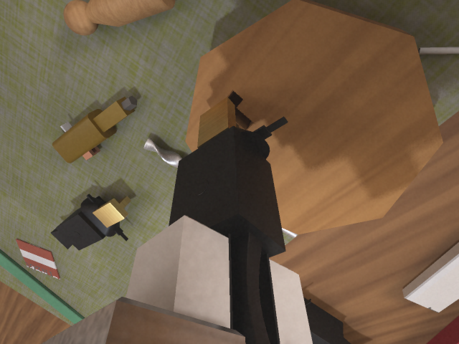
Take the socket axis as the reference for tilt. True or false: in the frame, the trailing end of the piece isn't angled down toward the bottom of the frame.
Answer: False
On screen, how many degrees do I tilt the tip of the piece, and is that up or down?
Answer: 12°, down
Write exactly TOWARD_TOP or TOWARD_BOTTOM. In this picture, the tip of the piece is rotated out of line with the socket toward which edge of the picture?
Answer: TOWARD_TOP
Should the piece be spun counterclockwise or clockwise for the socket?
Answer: Counterclockwise
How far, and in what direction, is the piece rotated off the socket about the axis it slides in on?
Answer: 17 degrees clockwise
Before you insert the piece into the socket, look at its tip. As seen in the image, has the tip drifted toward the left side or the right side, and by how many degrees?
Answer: The left side, 18 degrees
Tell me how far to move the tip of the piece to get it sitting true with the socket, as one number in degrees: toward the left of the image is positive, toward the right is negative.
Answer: -18°
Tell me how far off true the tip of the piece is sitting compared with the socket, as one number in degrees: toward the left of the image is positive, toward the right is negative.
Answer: 18°
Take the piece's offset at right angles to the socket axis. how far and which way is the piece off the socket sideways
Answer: 3 mm left
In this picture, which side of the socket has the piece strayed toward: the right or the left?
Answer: It has strayed toward the left.
